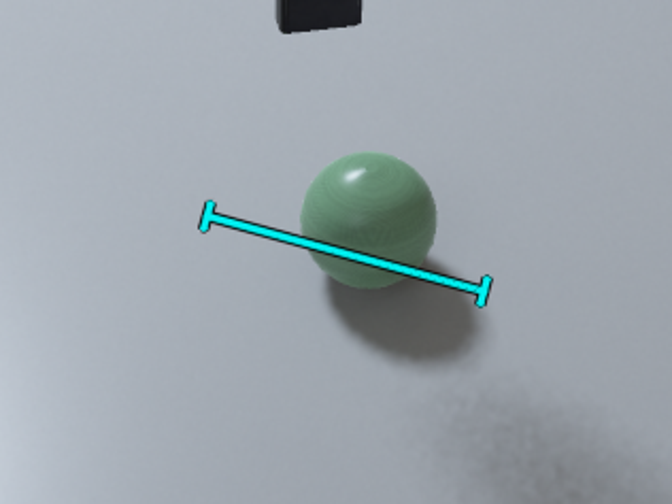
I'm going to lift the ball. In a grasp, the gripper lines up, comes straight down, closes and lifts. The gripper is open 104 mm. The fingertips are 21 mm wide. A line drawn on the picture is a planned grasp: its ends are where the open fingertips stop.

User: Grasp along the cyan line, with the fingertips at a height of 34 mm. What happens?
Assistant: It slips out as the fingers close.
